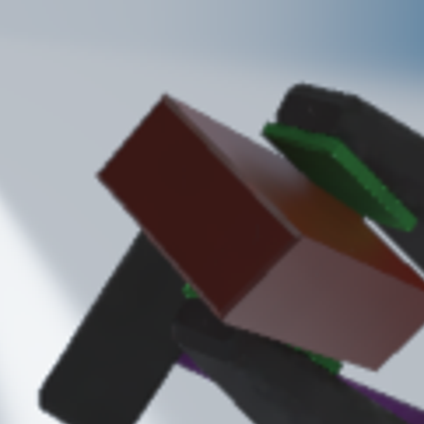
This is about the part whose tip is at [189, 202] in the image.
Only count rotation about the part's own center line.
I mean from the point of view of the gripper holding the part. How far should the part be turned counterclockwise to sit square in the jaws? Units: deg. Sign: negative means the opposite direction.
-25

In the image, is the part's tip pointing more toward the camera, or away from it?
toward

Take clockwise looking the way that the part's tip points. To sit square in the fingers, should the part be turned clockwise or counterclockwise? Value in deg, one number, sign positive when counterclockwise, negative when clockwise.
-25
